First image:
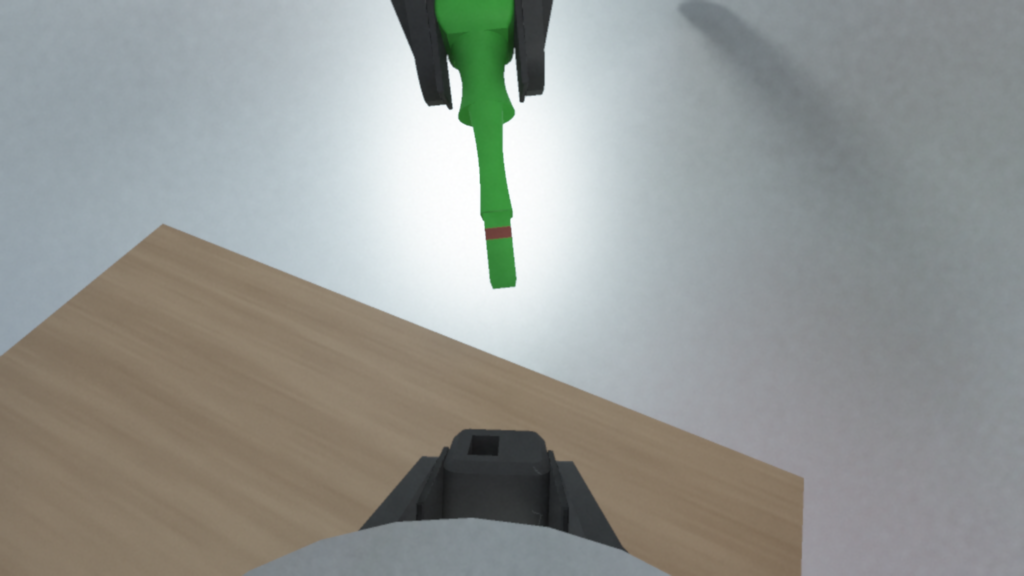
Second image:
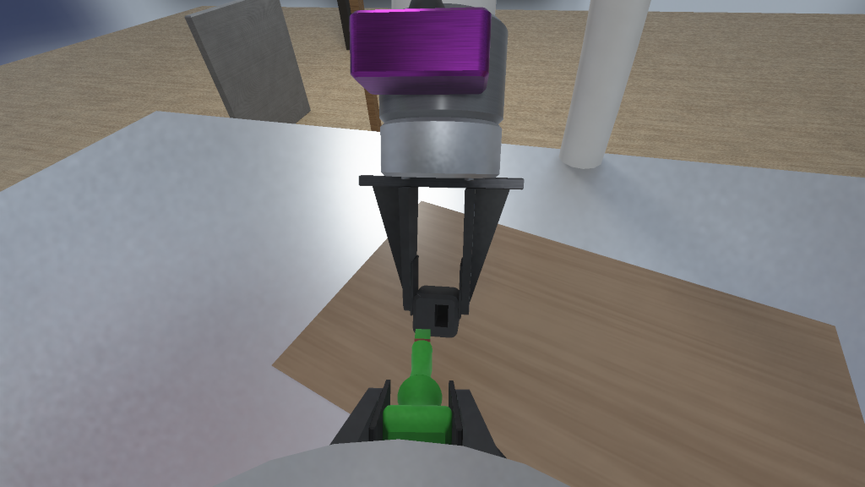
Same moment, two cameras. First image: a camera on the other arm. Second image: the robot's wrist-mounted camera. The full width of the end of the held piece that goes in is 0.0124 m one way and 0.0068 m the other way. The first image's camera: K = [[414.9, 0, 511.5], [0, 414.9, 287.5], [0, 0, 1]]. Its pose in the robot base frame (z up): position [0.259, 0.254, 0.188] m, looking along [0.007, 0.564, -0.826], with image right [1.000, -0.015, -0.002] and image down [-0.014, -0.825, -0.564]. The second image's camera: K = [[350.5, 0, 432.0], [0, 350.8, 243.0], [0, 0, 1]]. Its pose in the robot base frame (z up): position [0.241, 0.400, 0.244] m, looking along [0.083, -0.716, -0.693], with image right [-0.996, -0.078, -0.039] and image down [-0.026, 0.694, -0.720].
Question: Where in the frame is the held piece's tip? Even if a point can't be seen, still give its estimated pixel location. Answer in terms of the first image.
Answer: (504, 288)
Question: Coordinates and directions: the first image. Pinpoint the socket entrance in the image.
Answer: (484, 444)
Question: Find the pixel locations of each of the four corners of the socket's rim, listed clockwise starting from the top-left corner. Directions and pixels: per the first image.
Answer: (472, 435), (499, 436), (497, 455), (467, 454)
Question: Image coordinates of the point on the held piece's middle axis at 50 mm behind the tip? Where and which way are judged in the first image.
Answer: (484, 96)
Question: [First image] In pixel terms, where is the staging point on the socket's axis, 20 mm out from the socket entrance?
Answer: (486, 371)
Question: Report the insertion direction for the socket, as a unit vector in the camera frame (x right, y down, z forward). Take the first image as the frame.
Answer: [-0.03, 1.00, 0.02]
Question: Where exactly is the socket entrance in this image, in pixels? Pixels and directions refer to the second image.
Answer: (441, 316)
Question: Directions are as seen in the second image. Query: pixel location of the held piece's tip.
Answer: (422, 340)
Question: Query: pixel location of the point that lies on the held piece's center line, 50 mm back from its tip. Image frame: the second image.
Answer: (419, 407)
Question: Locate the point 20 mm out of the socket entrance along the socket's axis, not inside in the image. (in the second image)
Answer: (437, 329)
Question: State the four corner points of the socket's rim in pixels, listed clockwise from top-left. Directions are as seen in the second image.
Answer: (435, 304), (448, 305), (447, 327), (434, 326)
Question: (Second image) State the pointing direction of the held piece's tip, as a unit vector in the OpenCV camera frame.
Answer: [0.00, -0.16, 0.99]
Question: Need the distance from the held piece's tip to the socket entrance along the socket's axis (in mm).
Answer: 42.7 mm
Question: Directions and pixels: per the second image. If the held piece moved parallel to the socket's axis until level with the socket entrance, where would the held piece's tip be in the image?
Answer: (434, 309)
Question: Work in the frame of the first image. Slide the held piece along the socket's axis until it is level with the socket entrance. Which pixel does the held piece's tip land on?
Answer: (499, 450)
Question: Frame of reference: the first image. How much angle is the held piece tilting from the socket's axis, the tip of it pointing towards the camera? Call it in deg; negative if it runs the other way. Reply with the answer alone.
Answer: 1.0
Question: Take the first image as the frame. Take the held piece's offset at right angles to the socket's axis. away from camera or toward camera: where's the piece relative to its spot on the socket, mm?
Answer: toward camera, 3.8 mm
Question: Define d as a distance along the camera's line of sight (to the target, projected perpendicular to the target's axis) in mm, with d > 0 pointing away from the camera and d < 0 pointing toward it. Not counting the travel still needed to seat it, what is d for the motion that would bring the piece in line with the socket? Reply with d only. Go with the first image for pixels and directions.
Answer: 3.8
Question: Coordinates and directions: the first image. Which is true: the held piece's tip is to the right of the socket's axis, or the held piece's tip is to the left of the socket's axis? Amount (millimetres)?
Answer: right, 4.0 mm
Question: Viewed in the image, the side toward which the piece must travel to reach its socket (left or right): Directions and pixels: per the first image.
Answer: Left
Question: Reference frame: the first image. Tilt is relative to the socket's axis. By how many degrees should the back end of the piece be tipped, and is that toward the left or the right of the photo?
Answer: 7.8°, toward the right.
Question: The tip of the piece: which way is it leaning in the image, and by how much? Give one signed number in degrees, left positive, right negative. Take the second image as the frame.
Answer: 7.7°
